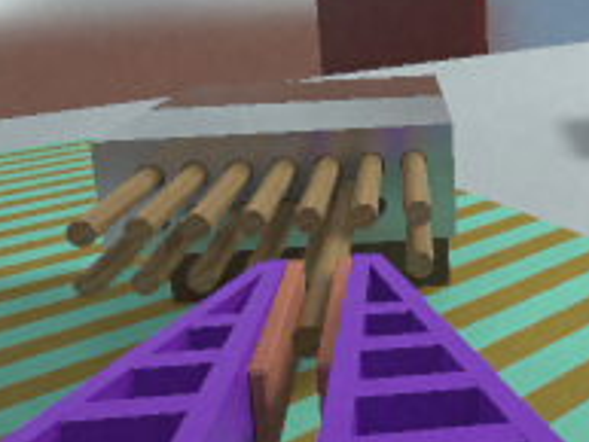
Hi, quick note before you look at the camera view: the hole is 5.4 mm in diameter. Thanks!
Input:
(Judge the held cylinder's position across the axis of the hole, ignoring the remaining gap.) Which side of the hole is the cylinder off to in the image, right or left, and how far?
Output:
Left, 5 mm

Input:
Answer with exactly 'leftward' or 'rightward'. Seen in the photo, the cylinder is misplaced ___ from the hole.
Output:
leftward

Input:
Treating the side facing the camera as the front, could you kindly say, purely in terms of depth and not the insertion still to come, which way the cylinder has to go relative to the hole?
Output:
Toward the back
